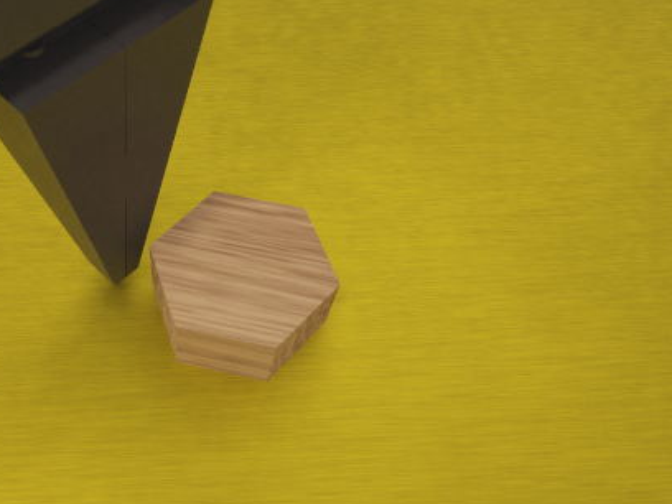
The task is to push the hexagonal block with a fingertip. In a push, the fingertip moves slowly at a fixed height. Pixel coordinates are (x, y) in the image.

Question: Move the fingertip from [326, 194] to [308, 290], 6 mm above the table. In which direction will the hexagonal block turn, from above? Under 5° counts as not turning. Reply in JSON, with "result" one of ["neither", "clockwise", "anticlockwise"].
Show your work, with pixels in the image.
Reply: In the image, it goes mostly down.
The center of mass is at [240, 285]. Projected to the push's height, it's at [239, 295].
The push's line passes right of the center of mass.
Pushing down, right of the center of mass, turns it clockwise.
Answer: {"result": "clockwise"}
